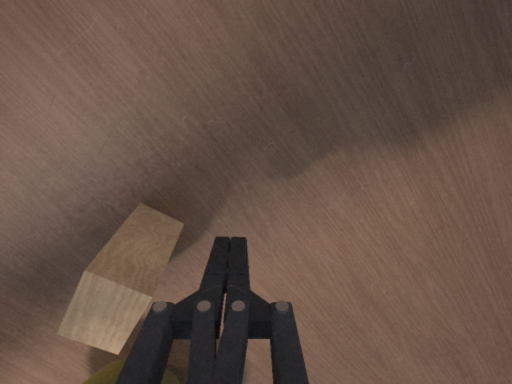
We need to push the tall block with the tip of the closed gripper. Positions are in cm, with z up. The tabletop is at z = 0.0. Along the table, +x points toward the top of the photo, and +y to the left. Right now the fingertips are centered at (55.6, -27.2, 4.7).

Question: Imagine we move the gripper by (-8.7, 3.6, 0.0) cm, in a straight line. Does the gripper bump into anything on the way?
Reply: No
